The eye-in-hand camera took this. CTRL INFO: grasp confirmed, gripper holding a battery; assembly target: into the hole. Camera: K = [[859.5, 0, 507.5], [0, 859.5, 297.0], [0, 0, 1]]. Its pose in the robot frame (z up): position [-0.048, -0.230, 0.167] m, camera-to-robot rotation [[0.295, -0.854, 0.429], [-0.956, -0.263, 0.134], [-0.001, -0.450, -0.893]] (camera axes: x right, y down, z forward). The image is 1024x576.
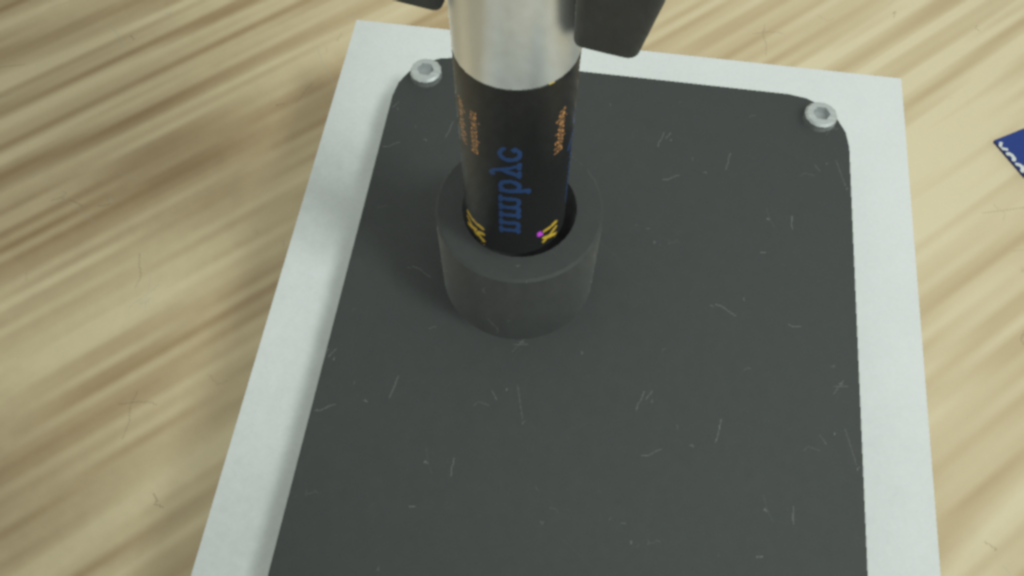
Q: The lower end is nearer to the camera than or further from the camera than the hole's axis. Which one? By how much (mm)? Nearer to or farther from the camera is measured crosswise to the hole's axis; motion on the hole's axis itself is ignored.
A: nearer, 2 mm

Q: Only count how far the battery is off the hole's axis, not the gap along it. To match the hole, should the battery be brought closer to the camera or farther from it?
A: Farther

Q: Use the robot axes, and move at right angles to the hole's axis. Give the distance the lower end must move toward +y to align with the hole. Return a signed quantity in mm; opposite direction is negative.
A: 0

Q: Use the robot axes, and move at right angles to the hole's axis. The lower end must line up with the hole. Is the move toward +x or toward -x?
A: +x

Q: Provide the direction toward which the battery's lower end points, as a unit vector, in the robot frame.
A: [-0.01, 0.00, -1.00]

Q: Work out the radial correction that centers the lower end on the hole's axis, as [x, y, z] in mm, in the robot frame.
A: [1.7, -0.1, 0.0]

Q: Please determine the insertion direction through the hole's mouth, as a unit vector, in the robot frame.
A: [0.00, 0.00, -1.00]
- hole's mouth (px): [519, 207]
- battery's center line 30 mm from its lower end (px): [516, 68]
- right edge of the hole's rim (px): [577, 207]
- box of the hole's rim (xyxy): [462, 159, 577, 257]
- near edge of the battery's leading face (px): [514, 255]
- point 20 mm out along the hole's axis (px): [521, 120]
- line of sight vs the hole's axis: 33°
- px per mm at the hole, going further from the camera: 5.8
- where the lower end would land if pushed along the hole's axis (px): [515, 216]
